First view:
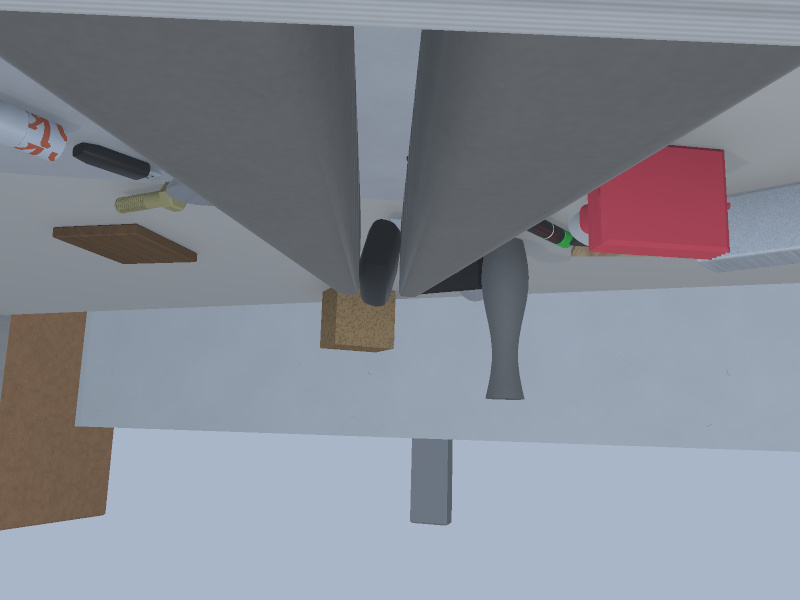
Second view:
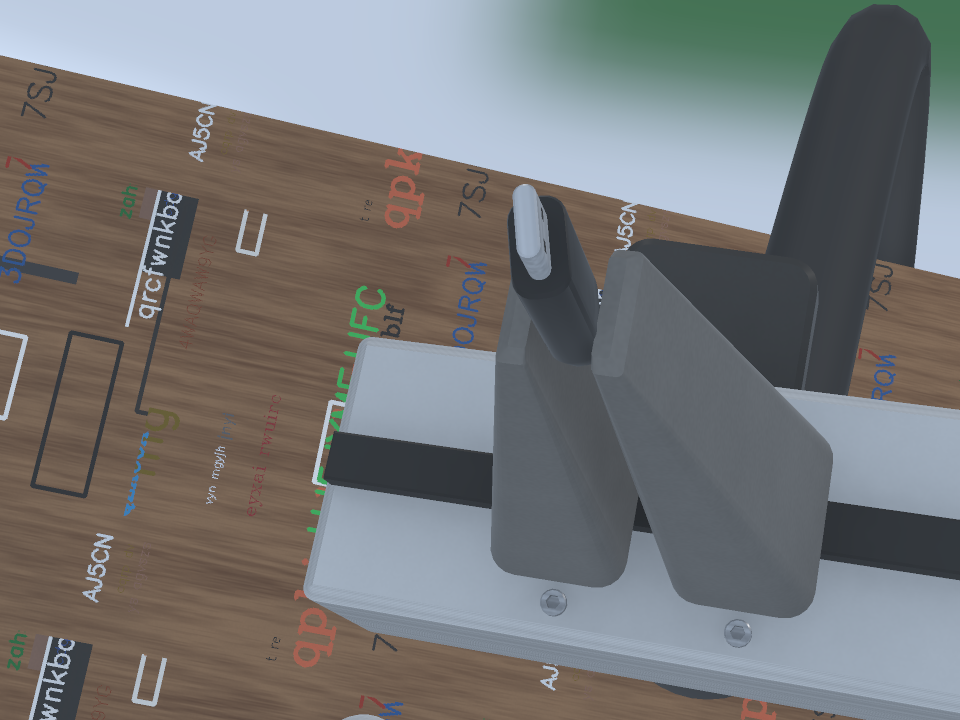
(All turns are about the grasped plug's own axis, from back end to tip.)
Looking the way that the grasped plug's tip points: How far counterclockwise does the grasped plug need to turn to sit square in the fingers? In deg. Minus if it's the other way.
15

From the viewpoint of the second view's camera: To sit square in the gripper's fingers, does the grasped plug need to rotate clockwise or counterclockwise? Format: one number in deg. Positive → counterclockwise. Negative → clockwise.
-15

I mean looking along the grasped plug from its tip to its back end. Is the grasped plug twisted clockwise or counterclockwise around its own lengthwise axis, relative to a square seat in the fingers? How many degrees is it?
15 degrees counterclockwise
